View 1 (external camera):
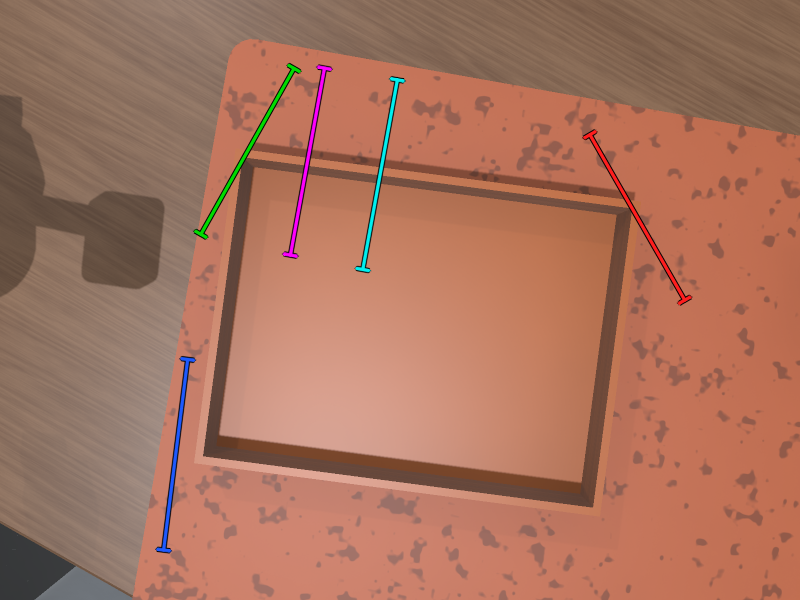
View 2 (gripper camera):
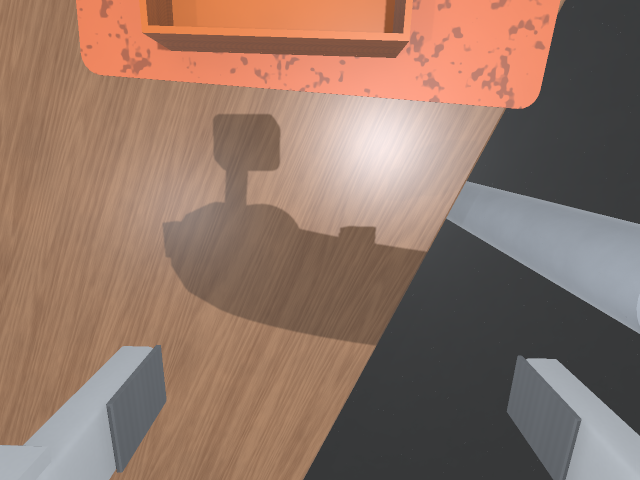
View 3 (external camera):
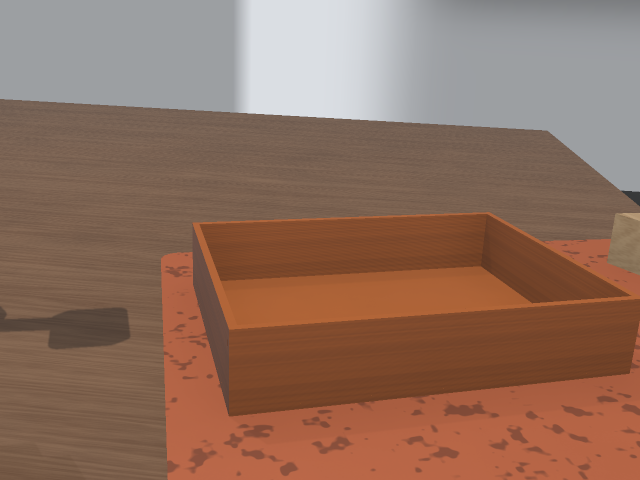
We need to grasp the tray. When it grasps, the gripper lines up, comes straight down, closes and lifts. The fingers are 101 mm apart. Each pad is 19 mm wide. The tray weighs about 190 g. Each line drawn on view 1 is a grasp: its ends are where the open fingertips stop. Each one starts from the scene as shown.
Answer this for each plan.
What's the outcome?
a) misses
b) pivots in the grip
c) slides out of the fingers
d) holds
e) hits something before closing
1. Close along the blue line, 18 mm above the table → a
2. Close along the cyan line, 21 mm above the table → d
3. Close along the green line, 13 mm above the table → c
